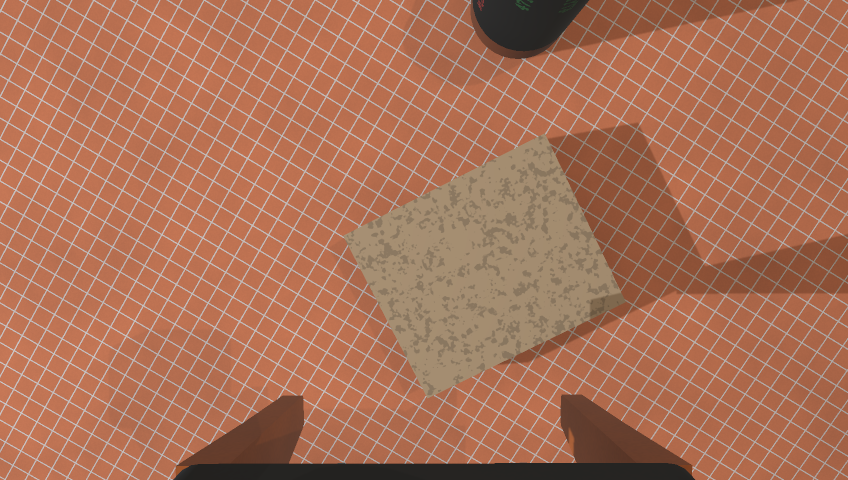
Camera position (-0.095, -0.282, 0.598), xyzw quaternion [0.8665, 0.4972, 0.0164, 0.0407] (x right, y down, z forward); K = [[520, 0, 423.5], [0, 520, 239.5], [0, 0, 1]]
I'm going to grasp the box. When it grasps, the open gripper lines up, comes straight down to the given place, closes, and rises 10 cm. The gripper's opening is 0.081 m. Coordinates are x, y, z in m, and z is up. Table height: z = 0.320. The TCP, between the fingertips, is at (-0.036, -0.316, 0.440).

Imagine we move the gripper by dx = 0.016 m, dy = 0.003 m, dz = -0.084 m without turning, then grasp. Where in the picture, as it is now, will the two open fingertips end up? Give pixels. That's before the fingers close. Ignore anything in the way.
(369, 363) and (539, 362)

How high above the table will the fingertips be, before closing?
0.036 m

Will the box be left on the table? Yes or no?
Yes
